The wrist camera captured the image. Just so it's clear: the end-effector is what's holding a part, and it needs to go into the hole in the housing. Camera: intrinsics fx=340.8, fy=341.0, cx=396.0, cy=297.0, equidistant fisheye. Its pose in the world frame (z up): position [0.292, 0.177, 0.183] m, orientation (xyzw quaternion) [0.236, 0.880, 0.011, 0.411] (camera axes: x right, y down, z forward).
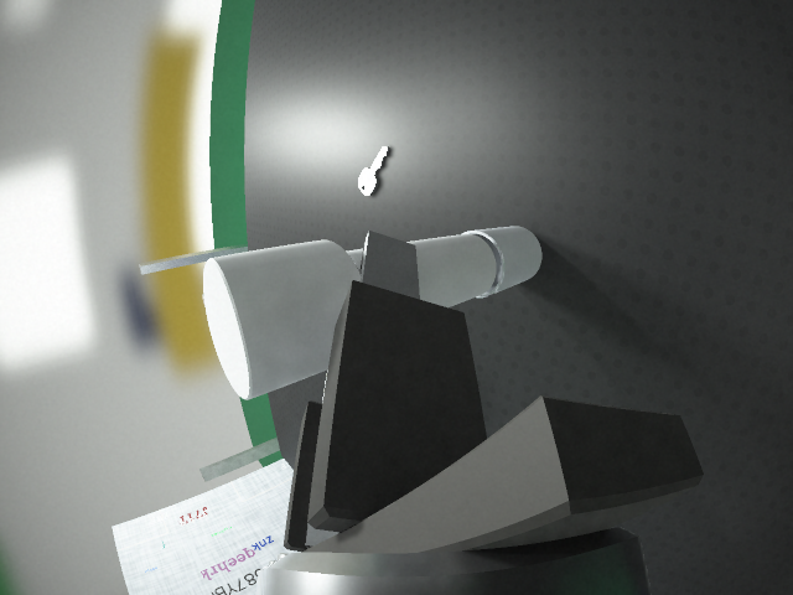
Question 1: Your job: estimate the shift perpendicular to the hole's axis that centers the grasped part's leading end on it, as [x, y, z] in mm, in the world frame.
[0.9, 0.0, 0.0]
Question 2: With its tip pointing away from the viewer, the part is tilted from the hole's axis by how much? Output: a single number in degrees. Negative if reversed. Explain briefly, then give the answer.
If it were straight, the part would be seen about 35° from end-on
It's seen about 35° from end-on
Its rear end leans 35 - 35 = 0°
So: 0
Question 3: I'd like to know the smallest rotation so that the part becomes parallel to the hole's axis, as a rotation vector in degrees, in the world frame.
[0, 0, 0]
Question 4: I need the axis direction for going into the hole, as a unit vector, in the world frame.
[0.00, 0.00, -1.00]
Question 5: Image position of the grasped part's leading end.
x=469, y=265
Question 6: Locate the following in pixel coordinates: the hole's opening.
x=474, y=264
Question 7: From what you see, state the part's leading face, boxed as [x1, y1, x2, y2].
[444, 234, 496, 296]
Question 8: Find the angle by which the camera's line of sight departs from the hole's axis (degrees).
34 deg
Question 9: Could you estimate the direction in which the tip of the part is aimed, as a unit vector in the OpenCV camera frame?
[0.72, -0.21, 0.66]
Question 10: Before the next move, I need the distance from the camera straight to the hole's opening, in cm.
15.7 cm
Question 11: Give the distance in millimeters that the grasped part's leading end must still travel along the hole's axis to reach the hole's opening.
5.5 mm
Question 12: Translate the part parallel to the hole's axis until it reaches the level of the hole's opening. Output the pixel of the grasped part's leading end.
x=475, y=263
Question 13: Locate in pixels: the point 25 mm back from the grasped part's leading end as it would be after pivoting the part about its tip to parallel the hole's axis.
x=432, y=274
